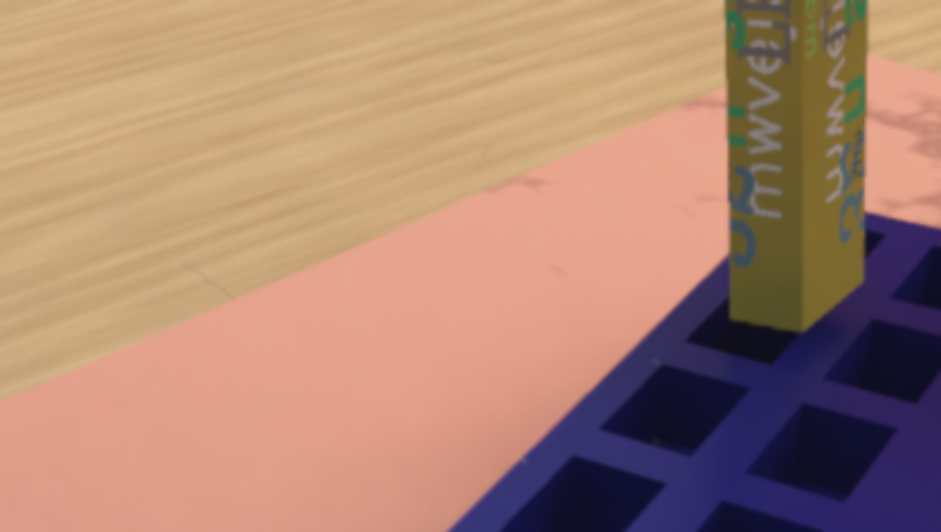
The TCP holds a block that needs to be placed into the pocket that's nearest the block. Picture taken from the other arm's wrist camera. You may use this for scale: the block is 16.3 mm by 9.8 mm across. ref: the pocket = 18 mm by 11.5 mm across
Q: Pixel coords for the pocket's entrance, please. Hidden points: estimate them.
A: (754, 323)
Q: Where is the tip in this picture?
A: (797, 302)
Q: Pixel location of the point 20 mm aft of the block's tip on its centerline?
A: (797, 150)
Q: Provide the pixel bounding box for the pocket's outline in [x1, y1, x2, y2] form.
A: [683, 284, 824, 365]
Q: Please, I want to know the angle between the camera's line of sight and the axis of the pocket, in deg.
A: 62.4
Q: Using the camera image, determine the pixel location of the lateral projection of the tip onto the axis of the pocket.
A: (756, 307)
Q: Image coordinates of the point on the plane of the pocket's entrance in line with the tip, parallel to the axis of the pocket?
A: (795, 319)
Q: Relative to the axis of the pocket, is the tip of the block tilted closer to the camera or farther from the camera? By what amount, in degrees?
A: 2.4° closer
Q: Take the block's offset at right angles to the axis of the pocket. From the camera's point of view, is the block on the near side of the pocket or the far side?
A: The far side.
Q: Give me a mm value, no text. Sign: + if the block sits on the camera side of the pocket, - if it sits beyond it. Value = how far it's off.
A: -2.3
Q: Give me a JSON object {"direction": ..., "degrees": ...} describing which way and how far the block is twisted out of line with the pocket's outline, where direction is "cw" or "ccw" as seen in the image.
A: {"direction": "cw", "degrees": 6.6}
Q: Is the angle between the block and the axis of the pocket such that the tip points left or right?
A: right
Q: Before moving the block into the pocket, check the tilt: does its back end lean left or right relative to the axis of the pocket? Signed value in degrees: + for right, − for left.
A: -7.1
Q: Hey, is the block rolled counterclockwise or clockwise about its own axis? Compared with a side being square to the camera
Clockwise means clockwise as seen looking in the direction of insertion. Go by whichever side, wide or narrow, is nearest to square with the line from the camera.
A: clockwise
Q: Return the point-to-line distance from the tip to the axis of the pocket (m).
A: 0.0054
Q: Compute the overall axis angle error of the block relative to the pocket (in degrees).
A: 7.5
